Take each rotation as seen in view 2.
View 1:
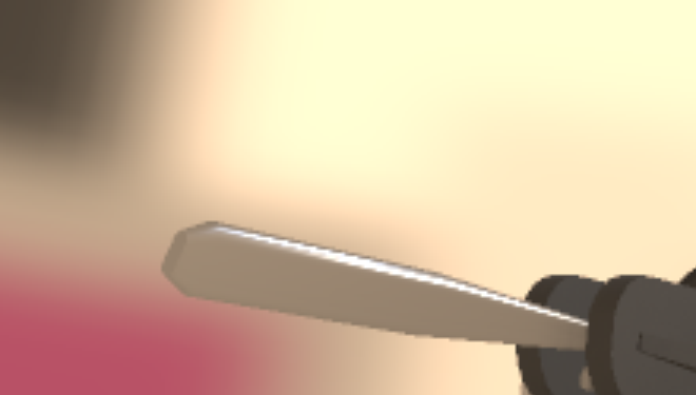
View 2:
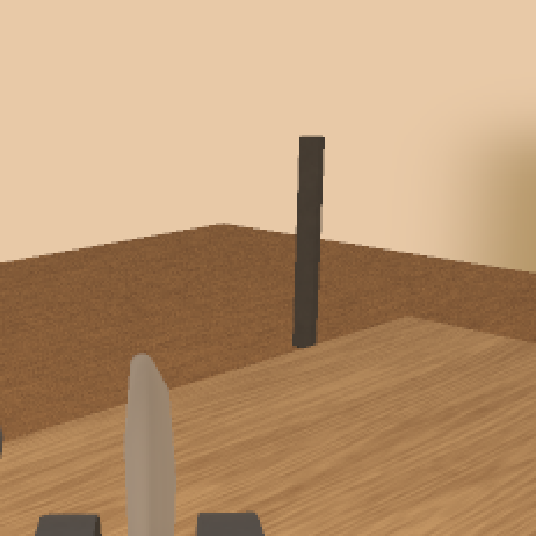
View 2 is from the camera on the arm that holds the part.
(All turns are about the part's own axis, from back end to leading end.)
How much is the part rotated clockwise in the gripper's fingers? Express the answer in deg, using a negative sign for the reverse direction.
-28

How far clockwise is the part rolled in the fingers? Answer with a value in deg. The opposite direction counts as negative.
-28
